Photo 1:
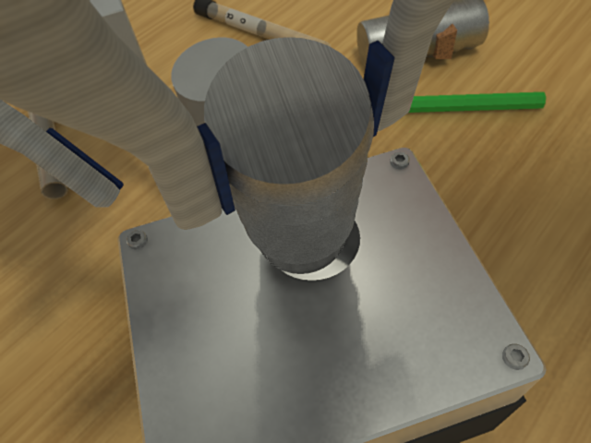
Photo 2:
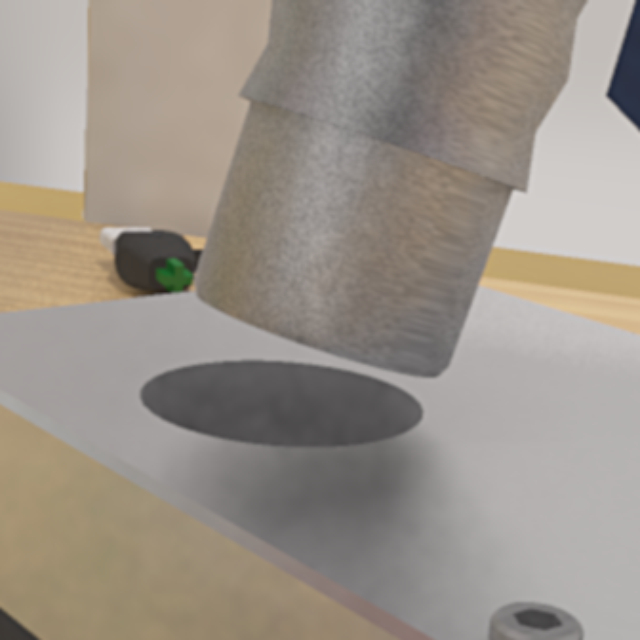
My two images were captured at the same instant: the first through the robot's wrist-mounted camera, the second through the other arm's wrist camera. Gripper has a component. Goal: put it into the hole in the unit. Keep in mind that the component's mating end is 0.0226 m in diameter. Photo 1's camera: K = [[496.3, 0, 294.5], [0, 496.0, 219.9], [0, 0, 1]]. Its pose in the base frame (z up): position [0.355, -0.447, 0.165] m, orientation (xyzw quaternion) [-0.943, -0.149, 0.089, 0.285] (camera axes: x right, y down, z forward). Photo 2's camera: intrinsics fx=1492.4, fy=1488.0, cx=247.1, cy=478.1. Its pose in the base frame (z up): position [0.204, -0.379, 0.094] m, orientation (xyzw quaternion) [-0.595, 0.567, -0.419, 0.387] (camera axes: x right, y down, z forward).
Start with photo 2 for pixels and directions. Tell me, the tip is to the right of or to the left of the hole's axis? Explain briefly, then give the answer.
Tip at (317, 333), hole at (281, 400)
Gap along the axis ≈ 6.6 mm
Pushed straight in, it lands at (311, 408)
Its miss has a component of 30.5 px to the right
Scale that way ≈ 11.62 px/mm
Offset = 30.5 / 11.62 = 2.6 mm
Answer: right
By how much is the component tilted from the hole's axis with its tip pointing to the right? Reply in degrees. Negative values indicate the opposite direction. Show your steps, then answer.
Tip at (317, 333)
20 mm back along its center line: (397, 101)
If it were straight, that would be at (336, 90)
The difference has a component of 62.1 px to the right
At about 12.49 px/mm, that's 62.1 / 12.49 = 5.0 mm
Its top leans asin(5.0 / 20) = 14° that way, so its tip points to the left
Answer: -14
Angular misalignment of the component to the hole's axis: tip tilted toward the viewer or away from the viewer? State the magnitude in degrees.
toward, 8°
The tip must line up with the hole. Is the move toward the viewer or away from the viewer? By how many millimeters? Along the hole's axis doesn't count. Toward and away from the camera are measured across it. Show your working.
Photo 2: tip at (317, 333), hole at (281, 400)
Photo 1: tip at (301, 230), hole at (312, 238)
Let g be the gap along the axis, d the offset away from photo 2's camera, and s the offset to the right in photo 2
s ≈ 2.6 mm
In photo 2 it looks 5.8 mm out along the axis: 0.95 g + 0.3 d = 5.8
In photo 1 it looks -2.7 mm across the axis (right is positive): 0.9 d - 0.43 s = -2.7
Solving: g = 6.7 mm, d = -1.8 mm
Answer: away, 1.8 mm
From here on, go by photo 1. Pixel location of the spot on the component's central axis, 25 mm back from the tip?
(296, 194)
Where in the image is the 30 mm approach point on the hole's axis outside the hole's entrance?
(305, 162)
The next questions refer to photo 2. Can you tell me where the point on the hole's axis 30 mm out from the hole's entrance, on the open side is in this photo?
(307, 41)
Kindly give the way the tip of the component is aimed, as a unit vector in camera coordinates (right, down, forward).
[-0.31, 0.93, 0.21]
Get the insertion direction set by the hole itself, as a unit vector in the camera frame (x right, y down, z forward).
[-0.06, 0.93, 0.35]
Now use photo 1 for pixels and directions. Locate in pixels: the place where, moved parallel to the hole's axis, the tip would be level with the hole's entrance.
(302, 244)
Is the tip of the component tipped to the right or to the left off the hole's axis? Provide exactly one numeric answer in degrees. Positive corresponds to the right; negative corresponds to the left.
-1
